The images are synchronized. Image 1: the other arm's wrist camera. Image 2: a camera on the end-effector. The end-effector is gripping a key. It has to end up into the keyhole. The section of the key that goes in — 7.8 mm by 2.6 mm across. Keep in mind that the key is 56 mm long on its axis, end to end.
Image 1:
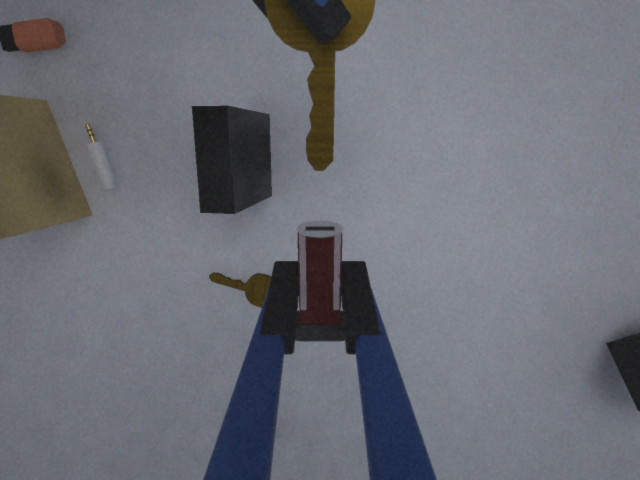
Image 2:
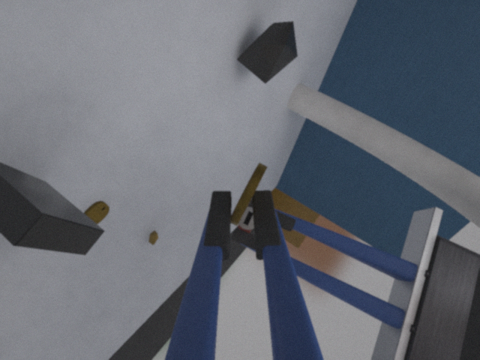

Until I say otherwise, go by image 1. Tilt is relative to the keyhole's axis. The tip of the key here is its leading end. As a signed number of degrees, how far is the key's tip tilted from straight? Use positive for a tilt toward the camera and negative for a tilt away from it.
-4°
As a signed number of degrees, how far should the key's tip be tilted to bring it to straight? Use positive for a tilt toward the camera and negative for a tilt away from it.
+4°
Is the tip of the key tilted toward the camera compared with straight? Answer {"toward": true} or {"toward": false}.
{"toward": false}
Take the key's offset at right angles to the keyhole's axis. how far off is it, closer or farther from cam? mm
farther, 4.1 mm
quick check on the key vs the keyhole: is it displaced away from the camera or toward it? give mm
away from the camera, 4.1 mm
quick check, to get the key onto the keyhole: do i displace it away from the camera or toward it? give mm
toward the camera, 4.1 mm
